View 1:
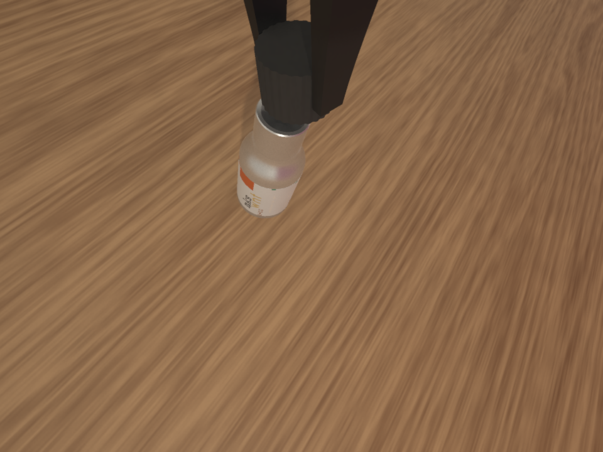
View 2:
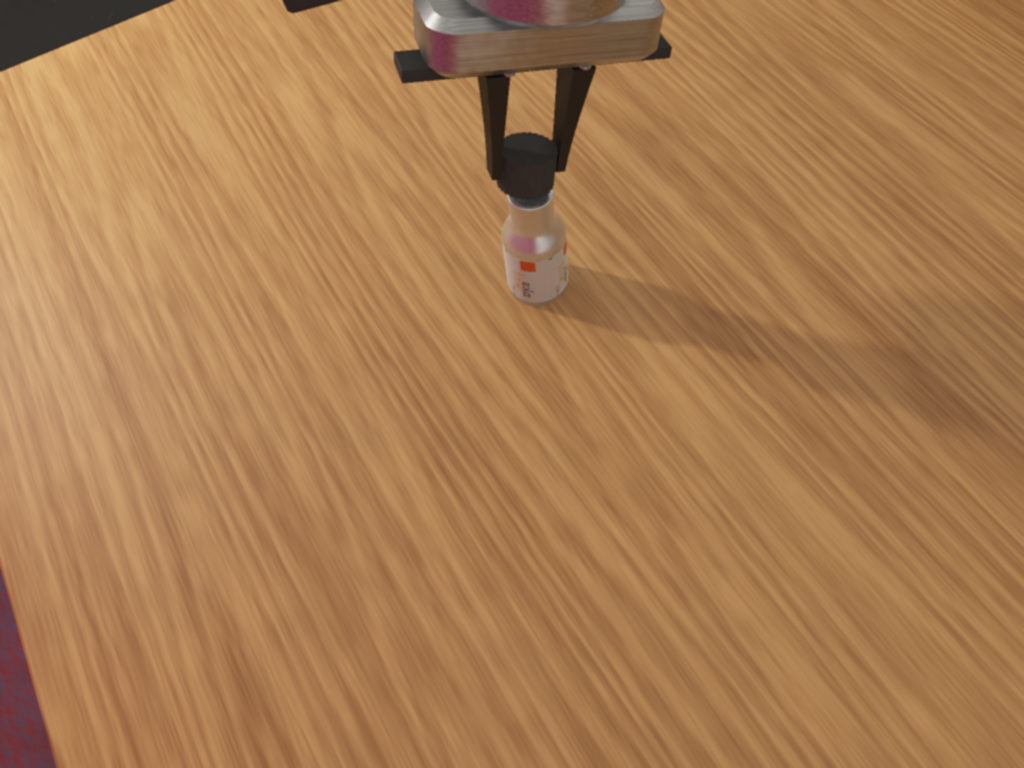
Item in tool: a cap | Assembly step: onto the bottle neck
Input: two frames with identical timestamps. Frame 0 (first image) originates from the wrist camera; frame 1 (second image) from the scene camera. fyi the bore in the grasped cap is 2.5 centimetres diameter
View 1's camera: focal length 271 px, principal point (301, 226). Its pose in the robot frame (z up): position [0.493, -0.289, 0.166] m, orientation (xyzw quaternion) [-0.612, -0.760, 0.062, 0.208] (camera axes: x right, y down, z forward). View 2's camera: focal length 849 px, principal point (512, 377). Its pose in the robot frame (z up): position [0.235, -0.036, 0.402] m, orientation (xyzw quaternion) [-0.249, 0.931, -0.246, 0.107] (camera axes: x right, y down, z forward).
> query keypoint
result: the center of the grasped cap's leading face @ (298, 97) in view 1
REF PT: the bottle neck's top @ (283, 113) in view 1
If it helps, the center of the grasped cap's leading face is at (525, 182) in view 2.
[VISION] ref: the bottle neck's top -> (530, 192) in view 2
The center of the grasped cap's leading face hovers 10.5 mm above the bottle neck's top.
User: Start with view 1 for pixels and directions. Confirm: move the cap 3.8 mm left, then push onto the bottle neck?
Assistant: Not yet. Swing the cap's top 13° right, pivoting on its bottom. Then make that move, and guide it straight on.
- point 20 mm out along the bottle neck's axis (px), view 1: (294, 72)
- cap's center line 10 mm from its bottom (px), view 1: (298, 73)
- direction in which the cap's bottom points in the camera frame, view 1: [-0.02, 0.41, 0.91]
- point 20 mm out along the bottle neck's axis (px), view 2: (528, 163)
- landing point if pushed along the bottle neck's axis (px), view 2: (526, 196)
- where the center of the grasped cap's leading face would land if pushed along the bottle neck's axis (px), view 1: (292, 116)
